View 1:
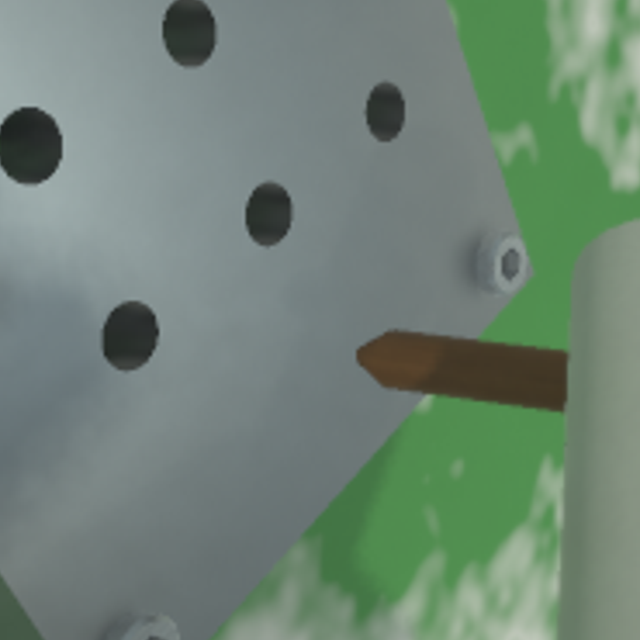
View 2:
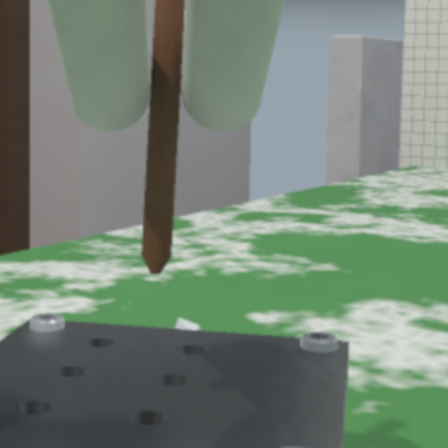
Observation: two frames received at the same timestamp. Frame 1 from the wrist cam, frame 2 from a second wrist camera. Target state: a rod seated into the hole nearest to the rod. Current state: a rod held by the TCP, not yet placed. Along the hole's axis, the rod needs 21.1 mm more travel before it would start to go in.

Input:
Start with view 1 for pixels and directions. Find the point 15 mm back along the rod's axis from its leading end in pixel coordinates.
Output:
(534, 377)
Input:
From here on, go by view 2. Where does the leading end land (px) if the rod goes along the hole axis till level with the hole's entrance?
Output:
(153, 411)
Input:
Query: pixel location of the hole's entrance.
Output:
(147, 417)
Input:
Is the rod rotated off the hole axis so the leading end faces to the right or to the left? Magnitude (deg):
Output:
left, 2 deg
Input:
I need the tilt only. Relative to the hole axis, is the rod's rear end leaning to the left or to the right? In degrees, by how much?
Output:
right, 2 deg
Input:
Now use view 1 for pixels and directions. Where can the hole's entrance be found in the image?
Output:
(130, 336)
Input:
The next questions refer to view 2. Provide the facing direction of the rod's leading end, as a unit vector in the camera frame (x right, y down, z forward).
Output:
[-0.05, 1.00, 0.02]
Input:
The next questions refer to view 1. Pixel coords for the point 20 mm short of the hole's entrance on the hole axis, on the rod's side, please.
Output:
(327, 370)
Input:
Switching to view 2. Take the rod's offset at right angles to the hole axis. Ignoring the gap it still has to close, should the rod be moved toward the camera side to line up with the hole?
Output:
Yes
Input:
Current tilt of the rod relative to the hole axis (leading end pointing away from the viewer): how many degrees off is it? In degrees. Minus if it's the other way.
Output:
-4
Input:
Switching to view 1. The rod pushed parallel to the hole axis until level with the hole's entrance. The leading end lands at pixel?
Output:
(154, 320)
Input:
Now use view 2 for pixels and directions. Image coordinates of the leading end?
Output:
(155, 273)
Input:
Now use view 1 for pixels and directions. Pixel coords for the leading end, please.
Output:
(361, 355)
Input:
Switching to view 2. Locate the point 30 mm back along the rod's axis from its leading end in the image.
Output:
(166, 72)
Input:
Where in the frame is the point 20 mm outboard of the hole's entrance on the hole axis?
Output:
(148, 285)
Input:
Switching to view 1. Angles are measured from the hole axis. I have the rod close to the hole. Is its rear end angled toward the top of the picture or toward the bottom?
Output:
Top
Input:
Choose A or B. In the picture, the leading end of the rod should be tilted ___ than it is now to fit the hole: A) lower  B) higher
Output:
B
